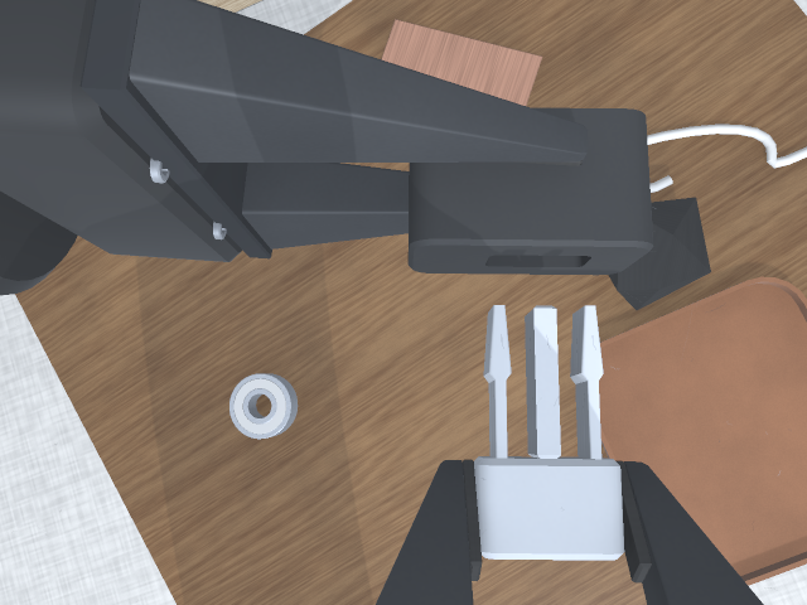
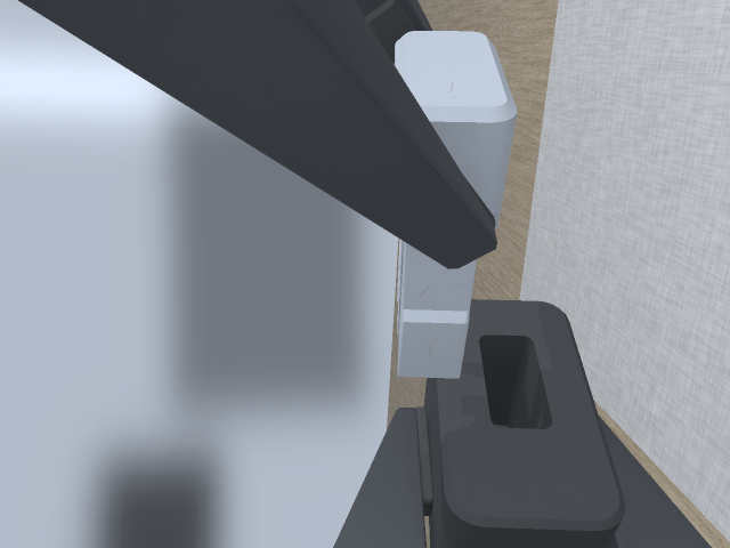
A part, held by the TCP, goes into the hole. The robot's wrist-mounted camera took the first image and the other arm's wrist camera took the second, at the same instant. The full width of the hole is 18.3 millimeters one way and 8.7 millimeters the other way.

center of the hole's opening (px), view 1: [537, 261]
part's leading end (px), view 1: [539, 309]
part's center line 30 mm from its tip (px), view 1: [545, 503]
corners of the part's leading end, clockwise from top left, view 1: [493, 304], [596, 305], [582, 314], [487, 313]
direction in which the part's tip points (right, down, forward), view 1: [0.01, -0.98, 0.18]
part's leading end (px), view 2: [426, 333]
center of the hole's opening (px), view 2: [513, 378]
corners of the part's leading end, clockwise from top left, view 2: [397, 294], [451, 296], [460, 378], [397, 376]
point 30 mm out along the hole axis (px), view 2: [551, 211]
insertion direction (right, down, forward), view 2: [0.00, 0.77, 0.63]
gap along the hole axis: 11 mm
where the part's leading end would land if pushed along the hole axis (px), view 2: [421, 388]
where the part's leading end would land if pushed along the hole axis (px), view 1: [538, 240]

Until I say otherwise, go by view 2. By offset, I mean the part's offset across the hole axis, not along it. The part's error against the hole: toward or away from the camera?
Toward

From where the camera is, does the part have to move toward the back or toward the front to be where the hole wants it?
back

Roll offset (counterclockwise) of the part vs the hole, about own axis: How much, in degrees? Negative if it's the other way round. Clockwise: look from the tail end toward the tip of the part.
0
